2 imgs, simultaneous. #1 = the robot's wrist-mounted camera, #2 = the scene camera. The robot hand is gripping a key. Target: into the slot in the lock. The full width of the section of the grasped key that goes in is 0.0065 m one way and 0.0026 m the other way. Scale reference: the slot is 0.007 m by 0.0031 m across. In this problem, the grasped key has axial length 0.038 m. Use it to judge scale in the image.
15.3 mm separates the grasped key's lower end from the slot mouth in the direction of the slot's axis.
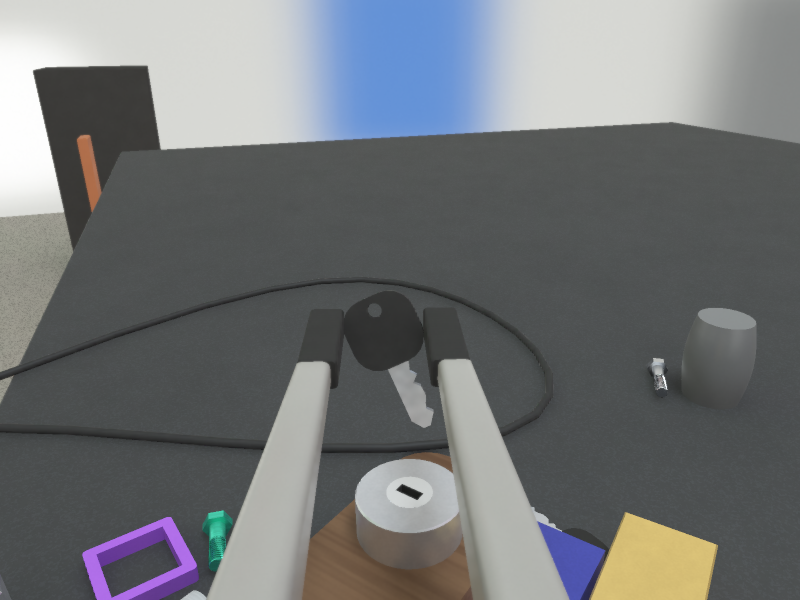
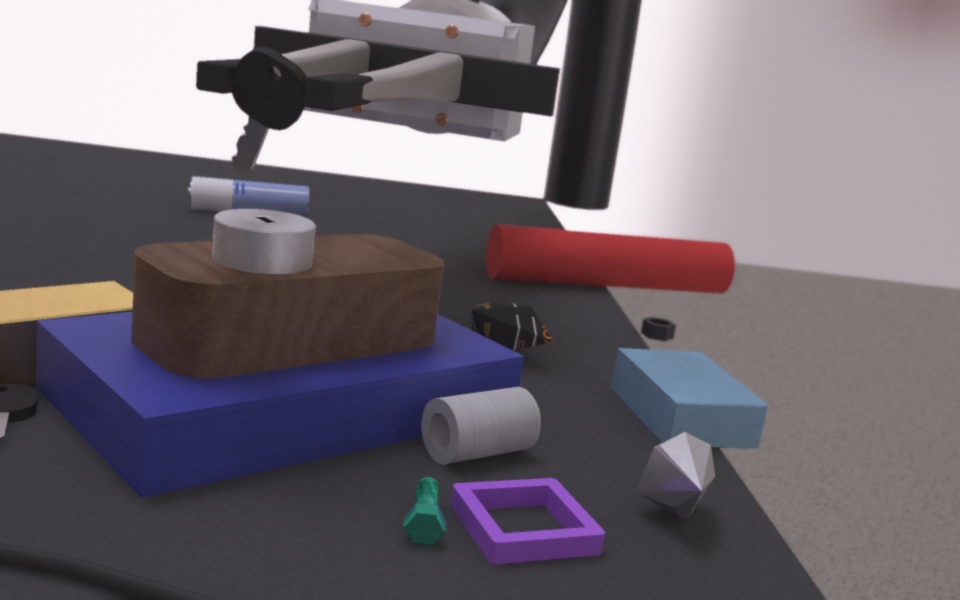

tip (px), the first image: (427, 425)
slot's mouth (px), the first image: (409, 492)
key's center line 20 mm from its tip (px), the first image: (396, 358)
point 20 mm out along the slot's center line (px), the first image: (409, 429)
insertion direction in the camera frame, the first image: [0.00, 0.92, 0.39]
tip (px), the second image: (239, 169)
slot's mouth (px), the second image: (265, 220)
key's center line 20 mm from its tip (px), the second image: (260, 114)
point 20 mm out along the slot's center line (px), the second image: (270, 152)
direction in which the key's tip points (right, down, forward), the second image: [-0.43, 0.67, 0.61]
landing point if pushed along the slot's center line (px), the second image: (236, 221)
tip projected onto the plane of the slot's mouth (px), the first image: (426, 471)
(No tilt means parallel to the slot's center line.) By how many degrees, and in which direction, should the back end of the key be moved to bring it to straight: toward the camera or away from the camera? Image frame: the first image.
19°, toward the camera
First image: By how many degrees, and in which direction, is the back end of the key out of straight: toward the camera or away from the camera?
19°, away from the camera
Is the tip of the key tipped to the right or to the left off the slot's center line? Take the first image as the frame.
right
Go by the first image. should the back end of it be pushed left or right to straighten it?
right
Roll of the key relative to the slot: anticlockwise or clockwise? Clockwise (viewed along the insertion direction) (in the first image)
anticlockwise
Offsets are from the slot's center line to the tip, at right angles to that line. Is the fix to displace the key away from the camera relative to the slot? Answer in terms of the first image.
No
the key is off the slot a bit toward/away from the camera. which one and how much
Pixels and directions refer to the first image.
away, 8.8 mm
